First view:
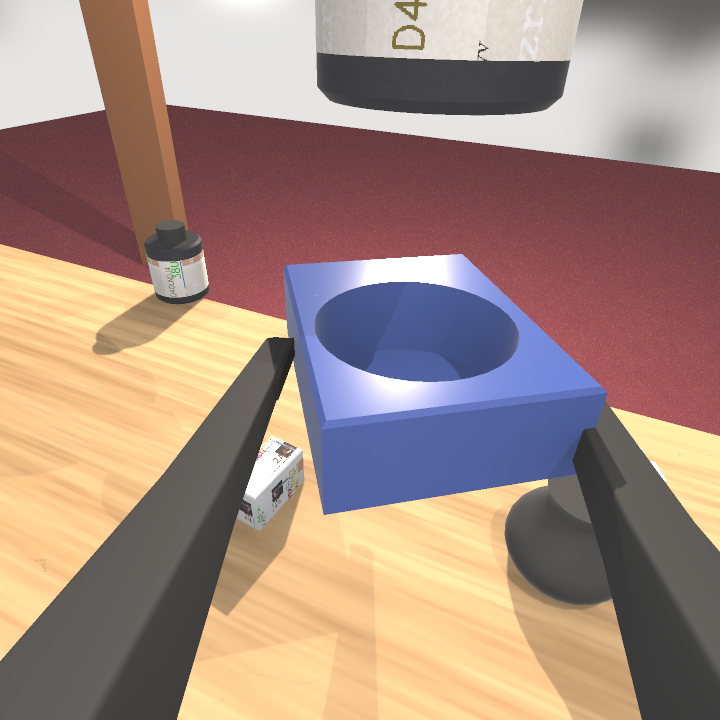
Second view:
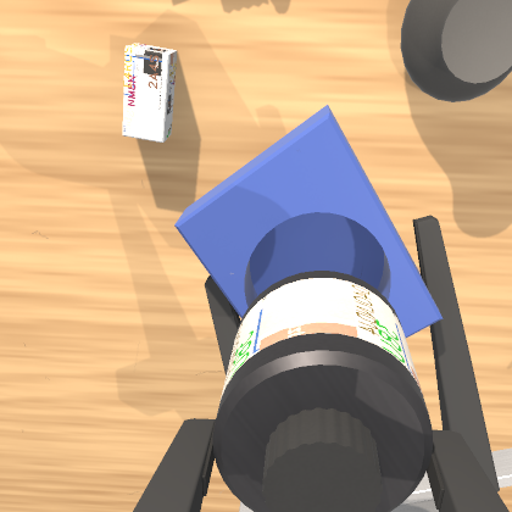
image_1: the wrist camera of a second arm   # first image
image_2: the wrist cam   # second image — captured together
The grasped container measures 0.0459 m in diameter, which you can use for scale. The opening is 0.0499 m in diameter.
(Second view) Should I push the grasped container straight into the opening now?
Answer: Yes. It's lined up and straight, so push it straight in.
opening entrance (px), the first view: [415, 323]
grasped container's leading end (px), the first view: [436, 100]
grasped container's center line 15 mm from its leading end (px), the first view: [444, 6]
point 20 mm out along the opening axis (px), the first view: [422, 245]
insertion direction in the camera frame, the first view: [-0.02, 0.84, 0.54]
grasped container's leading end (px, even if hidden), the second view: [318, 349]
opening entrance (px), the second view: [316, 287]
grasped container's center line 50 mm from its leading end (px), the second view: [320, 453]
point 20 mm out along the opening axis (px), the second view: [317, 309]
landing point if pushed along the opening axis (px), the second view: [316, 287]
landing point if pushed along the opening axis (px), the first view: [415, 323]
